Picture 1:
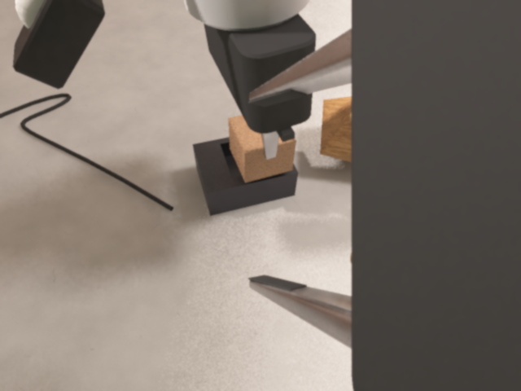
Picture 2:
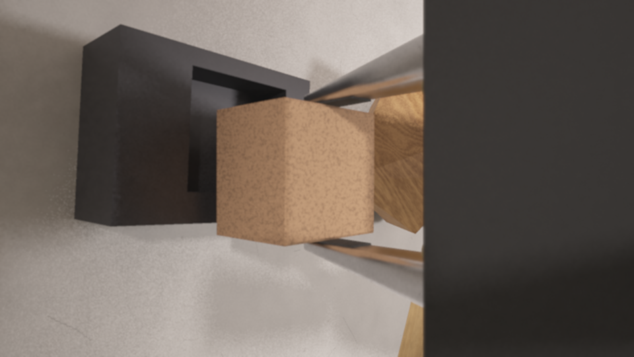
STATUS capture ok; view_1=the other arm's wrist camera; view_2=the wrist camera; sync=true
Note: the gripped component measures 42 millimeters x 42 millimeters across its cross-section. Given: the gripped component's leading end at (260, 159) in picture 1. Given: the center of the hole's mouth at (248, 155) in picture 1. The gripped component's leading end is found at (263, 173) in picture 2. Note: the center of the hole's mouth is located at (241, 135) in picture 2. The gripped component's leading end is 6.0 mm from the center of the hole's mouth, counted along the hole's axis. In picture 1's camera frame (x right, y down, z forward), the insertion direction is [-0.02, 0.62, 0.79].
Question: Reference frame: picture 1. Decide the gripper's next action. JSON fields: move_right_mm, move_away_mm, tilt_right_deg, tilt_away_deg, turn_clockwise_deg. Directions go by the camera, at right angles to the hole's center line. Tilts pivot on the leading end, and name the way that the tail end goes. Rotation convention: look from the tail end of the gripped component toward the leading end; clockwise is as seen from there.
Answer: {"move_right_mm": -10.2, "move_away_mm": 11.0, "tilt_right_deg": 0, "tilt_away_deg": 0, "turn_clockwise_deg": 3}

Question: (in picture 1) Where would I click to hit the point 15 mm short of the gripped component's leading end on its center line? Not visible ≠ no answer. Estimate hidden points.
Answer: (260, 147)

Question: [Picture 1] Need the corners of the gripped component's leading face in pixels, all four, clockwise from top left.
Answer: (231, 149), (273, 139), (290, 170), (245, 182)

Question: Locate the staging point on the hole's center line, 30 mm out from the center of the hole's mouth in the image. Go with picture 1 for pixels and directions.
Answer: (248, 129)

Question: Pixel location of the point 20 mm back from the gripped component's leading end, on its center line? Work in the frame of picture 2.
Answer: (301, 172)

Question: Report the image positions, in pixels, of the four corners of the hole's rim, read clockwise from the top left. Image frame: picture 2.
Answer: (192, 65), (286, 89), (282, 194), (187, 192)

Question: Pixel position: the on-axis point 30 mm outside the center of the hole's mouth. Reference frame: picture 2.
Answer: (297, 129)

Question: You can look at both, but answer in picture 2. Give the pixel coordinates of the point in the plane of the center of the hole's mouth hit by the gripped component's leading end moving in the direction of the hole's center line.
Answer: (253, 173)

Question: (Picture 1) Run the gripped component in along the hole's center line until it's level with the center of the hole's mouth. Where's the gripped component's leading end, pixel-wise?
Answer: (260, 164)

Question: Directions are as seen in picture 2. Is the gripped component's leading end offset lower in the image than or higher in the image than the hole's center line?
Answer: Lower

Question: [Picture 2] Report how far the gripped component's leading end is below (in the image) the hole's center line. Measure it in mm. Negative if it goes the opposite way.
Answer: 14
